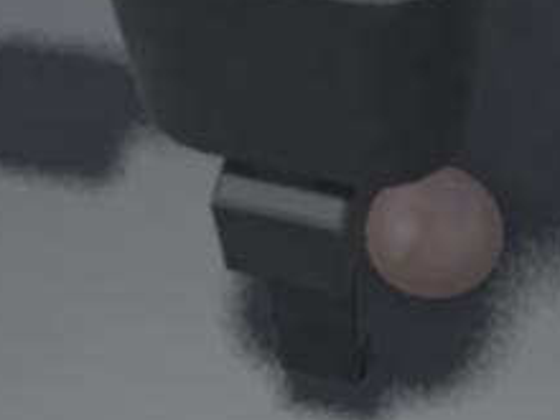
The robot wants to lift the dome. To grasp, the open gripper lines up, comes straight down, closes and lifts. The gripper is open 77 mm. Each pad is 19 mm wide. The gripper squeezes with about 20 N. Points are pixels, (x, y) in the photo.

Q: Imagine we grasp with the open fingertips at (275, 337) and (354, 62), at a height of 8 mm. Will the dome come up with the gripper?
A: No.
